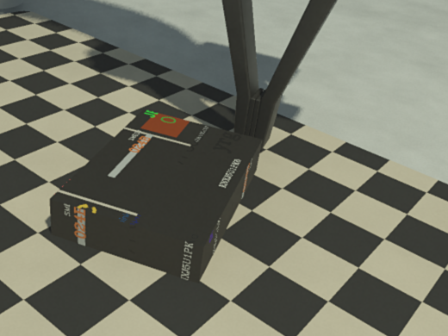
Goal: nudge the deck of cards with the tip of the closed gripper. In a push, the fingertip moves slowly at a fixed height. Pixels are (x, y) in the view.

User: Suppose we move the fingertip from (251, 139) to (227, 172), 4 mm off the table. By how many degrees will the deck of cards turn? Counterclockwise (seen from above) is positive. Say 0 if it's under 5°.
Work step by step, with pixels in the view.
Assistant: In the view, it goes mostly down.
The center of mass is at (166, 182). Projected to the push's height, it's at (165, 190).
The push's line passes right of the center of mass.
Pushing down, right of the center of mass, turns it clockwise.
Answer: -9
